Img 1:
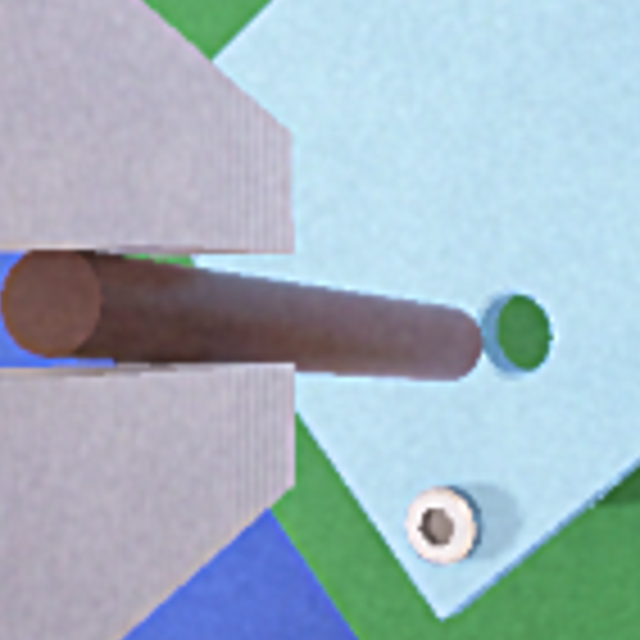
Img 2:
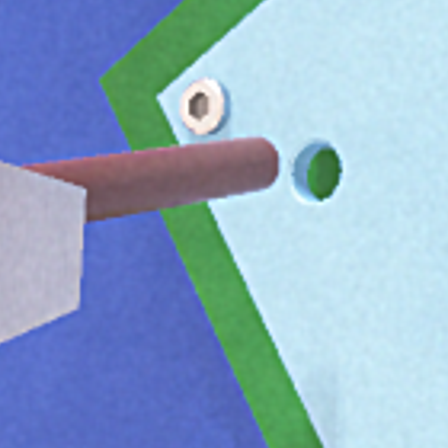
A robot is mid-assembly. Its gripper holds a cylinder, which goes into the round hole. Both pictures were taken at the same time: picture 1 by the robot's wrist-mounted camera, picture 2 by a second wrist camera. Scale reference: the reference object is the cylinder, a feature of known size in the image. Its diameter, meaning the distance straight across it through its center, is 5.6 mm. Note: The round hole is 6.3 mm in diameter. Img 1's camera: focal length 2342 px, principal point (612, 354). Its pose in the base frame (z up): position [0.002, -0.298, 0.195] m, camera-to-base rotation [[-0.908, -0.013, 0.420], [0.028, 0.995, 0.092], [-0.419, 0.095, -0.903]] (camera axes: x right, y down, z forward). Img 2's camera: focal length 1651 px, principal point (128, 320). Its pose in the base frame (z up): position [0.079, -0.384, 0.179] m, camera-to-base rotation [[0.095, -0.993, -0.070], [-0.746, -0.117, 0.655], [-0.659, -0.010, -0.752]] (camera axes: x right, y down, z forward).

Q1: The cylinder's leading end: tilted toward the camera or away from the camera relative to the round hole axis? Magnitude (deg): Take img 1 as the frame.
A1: Away, 10 degrees
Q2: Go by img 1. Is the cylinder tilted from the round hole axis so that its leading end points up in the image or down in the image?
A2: Down
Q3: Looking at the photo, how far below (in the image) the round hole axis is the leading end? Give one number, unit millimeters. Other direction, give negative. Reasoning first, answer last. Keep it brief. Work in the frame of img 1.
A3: Leading end at (446, 344), round hole at (513, 334)
Gap along the axis ≈ 10.5 mm
Pushed straight in, it lands at (512, 331)
Its miss has a component of 3.4 px up in the image
Scale that way ≈ 13.07 px/mm
Offset = 3.4 / 13.07 = 0.3 mm
Answer: -0.3
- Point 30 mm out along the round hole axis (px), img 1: (302, 375)
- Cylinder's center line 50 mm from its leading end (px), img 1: (114, 308)
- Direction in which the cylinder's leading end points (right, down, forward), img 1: [0.28, 0.03, 0.96]
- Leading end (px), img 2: (256, 163)
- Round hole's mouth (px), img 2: (314, 172)
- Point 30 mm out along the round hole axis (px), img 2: (125, 146)
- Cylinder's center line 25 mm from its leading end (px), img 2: (113, 186)
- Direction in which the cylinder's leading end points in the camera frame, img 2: [0.56, -0.16, 0.81]
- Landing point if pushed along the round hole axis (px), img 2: (316, 171)
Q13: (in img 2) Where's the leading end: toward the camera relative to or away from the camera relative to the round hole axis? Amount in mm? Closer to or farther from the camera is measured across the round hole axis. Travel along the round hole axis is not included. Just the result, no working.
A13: Toward, 0.3 mm
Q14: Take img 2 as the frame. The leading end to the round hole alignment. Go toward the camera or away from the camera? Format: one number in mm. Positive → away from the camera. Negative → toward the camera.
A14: 0.3
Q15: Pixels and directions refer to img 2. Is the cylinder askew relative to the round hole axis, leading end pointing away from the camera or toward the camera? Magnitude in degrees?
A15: Away, 8 degrees
